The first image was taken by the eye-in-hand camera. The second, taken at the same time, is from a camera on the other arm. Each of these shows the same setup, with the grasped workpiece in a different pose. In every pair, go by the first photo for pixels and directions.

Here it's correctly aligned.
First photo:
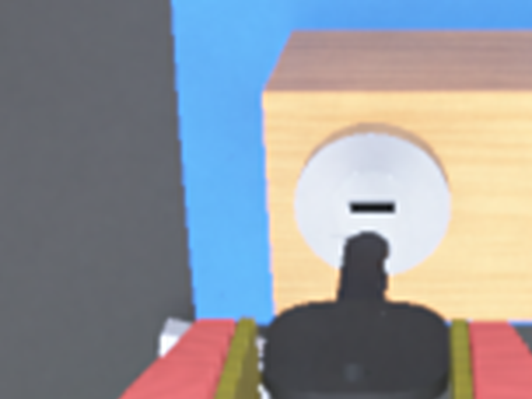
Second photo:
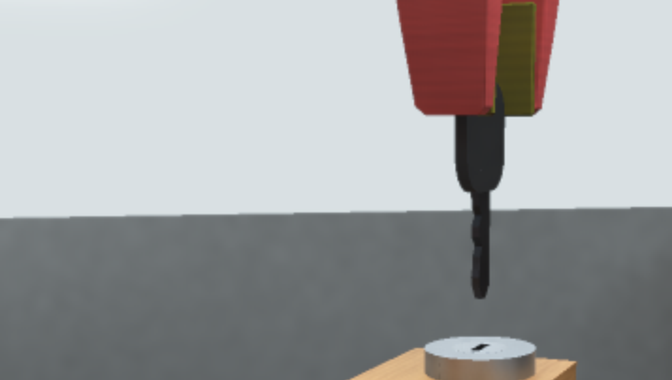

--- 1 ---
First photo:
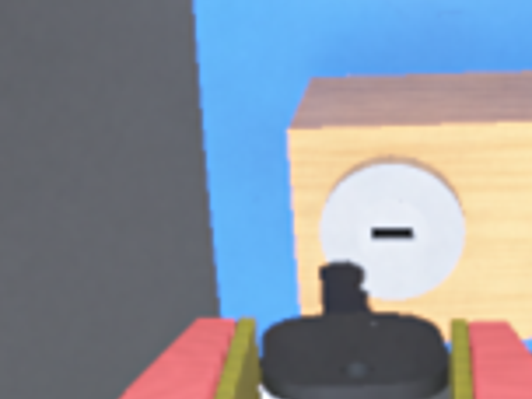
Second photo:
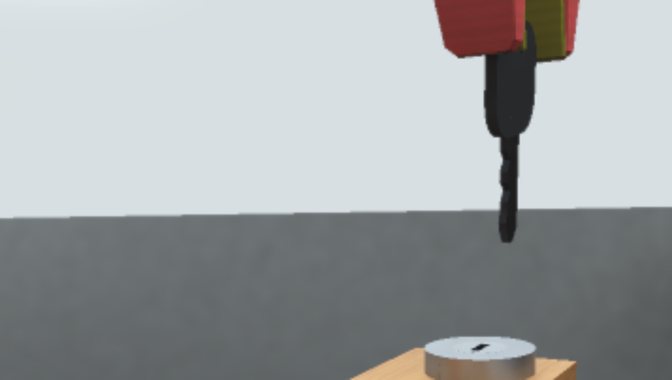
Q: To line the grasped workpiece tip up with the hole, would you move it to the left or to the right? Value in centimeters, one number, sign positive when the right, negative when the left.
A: 0.82
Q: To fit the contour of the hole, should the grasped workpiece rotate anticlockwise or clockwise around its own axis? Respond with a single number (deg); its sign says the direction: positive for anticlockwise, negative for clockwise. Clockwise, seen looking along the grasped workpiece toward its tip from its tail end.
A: 2
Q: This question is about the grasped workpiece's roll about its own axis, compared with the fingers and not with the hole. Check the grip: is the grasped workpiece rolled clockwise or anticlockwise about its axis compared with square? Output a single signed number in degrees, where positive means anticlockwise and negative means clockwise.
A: 0
